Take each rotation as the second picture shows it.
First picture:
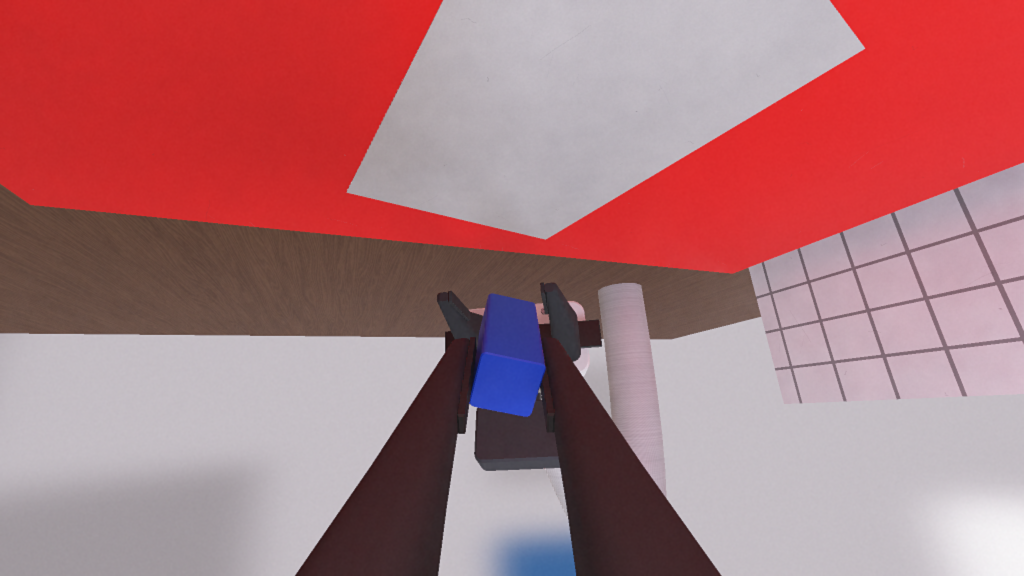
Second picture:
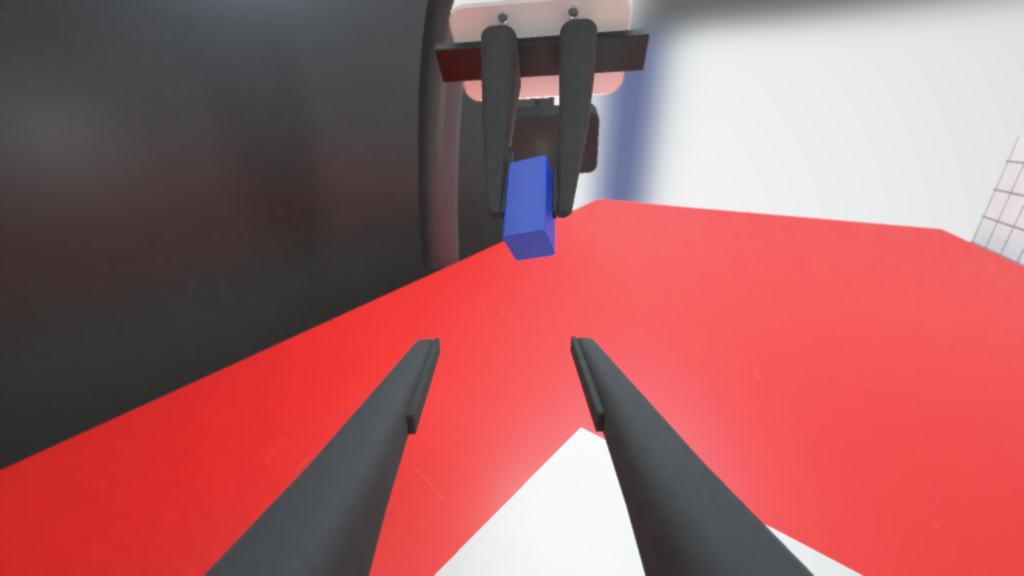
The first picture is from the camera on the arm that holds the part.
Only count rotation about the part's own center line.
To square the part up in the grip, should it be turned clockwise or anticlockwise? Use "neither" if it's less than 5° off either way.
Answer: clockwise
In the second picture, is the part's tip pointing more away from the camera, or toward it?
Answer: toward
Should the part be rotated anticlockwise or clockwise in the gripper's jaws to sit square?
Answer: clockwise
